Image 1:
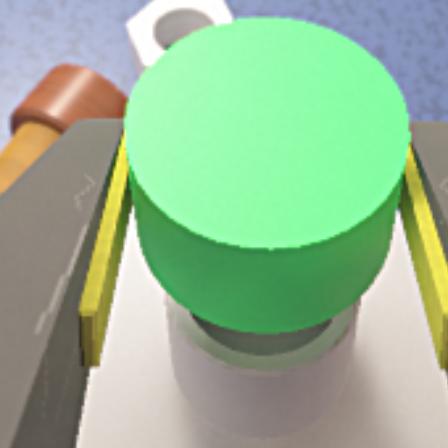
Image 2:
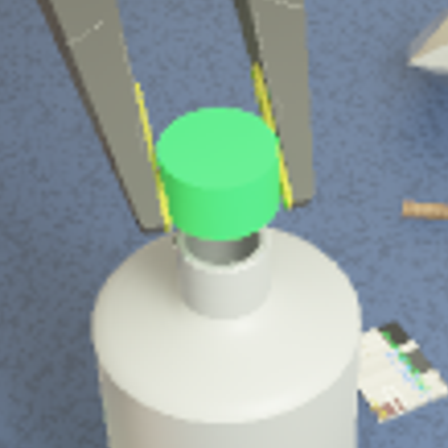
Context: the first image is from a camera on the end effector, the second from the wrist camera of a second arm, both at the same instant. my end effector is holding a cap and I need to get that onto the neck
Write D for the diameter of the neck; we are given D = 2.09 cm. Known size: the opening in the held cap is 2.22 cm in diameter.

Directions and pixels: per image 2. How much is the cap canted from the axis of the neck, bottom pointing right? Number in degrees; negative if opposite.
-0.2
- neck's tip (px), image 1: [262, 277]
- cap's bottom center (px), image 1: [264, 213]
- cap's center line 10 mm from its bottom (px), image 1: [266, 152]
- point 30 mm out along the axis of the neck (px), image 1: [268, 96]
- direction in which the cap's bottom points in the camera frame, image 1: [0.00, 0.72, 0.69]
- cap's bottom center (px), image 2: [220, 200]
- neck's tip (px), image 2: [222, 237]
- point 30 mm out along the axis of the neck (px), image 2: [216, 131]
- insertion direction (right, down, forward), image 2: [-0.02, 0.63, 0.77]
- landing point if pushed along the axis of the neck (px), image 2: [222, 238]
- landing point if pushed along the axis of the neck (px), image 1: [262, 273]
